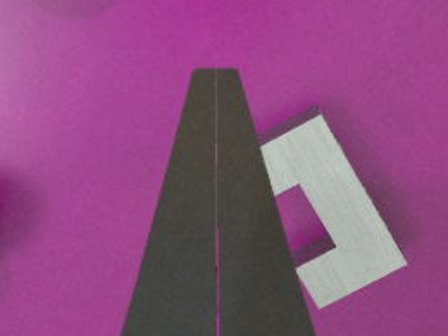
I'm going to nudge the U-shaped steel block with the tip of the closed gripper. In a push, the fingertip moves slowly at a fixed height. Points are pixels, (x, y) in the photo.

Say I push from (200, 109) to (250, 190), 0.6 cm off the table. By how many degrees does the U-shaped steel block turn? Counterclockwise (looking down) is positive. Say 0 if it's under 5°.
16
